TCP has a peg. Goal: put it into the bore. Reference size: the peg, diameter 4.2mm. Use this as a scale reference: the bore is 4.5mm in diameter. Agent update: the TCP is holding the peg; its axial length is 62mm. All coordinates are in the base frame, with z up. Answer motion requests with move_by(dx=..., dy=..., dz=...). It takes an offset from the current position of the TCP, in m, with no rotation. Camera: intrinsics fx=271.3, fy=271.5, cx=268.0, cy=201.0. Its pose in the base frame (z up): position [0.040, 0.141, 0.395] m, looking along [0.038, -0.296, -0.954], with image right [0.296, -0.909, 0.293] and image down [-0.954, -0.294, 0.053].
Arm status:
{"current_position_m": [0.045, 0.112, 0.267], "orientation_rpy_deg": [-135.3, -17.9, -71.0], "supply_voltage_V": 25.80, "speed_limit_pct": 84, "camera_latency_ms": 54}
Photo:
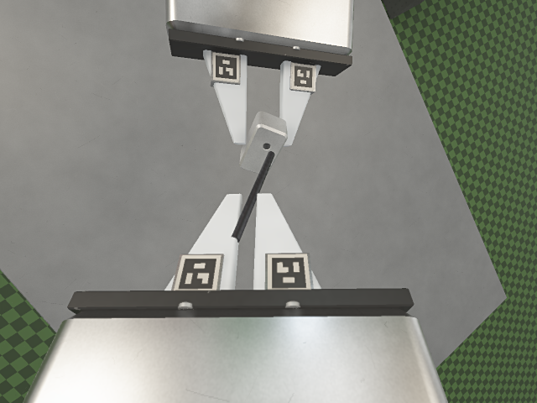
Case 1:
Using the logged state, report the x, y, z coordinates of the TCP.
[0.045, 0.112, 0.267]
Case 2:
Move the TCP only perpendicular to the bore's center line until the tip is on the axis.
move_by(dx=-0.001, dy=0.002, dz=-0.001)
